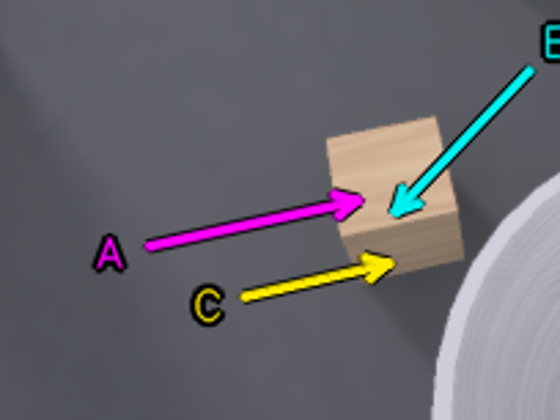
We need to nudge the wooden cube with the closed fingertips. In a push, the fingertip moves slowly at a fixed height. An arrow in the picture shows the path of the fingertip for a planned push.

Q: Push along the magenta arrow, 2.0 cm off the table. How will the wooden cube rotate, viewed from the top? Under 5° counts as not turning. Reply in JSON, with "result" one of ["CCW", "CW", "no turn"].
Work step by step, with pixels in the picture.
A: The push goes from [149, 246] to [357, 200].
In the picture, it goes mostly right.
The center of mass is at [397, 200]. Projected to the push's height, it's at [394, 191].
The push's line passes through the center of mass.
Pushing right, through the center of mass, slides it with almost no turn.
Answer: {"result": "no turn"}
